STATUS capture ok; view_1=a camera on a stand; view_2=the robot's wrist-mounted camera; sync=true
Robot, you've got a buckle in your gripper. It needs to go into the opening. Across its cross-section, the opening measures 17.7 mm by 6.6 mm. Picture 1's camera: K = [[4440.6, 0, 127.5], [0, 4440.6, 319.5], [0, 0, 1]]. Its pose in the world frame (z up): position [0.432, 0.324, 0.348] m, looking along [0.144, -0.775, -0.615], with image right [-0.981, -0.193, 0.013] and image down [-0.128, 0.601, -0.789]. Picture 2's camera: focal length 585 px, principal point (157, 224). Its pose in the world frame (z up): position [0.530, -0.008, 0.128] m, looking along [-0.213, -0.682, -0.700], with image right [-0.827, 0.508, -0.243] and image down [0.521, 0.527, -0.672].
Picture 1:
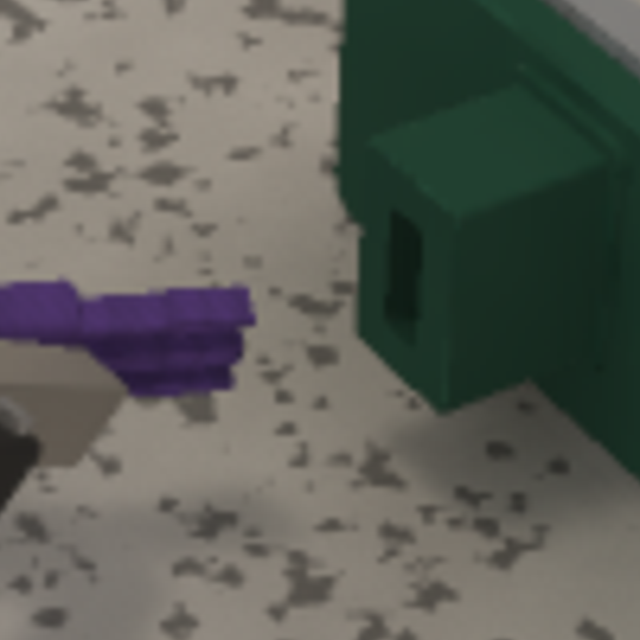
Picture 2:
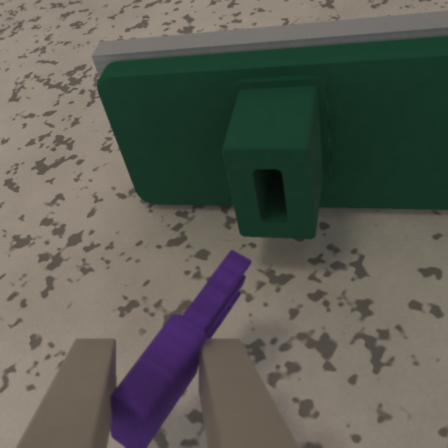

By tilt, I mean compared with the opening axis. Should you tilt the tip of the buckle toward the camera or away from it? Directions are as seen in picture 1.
away

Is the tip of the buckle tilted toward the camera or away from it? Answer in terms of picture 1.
toward

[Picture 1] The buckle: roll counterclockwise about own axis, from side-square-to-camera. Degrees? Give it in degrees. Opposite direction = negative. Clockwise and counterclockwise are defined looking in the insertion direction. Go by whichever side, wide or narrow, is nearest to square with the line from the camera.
33.9

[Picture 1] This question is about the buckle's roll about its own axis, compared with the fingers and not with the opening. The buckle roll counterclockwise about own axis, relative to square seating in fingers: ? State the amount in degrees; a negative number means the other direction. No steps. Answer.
-4.3

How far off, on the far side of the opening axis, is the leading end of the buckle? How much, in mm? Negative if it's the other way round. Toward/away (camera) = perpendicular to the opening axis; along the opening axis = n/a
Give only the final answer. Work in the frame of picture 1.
7.5

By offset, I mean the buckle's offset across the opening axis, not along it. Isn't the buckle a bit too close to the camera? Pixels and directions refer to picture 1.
No

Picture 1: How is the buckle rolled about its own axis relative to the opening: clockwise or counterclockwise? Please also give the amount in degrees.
18.6° clockwise

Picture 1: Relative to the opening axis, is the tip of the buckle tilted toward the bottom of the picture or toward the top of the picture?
Down

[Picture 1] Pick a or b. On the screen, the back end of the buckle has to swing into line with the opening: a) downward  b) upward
a

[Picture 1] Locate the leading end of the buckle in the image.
(240, 338)

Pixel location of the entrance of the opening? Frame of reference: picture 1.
(403, 278)

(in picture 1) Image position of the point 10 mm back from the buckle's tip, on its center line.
(158, 344)

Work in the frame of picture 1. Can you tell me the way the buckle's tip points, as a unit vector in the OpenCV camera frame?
[0.97, -0.07, 0.25]

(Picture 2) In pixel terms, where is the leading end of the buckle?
(235, 273)

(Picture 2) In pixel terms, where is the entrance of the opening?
(270, 197)

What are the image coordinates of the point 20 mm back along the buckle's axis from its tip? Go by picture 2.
(188, 340)

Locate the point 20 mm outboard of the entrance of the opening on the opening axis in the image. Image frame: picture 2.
(257, 264)

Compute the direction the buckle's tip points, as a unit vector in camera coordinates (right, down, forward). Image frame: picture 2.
[0.55, -0.63, 0.54]

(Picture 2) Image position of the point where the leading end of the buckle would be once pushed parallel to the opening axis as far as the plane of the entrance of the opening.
(249, 211)

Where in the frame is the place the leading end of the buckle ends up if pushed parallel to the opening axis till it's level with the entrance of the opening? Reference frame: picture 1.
(374, 287)

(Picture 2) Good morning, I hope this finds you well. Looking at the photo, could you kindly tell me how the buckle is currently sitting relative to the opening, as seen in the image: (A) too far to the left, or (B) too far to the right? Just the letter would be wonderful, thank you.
A

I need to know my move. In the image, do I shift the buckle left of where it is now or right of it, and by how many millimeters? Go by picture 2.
Right of it, 4.2 mm
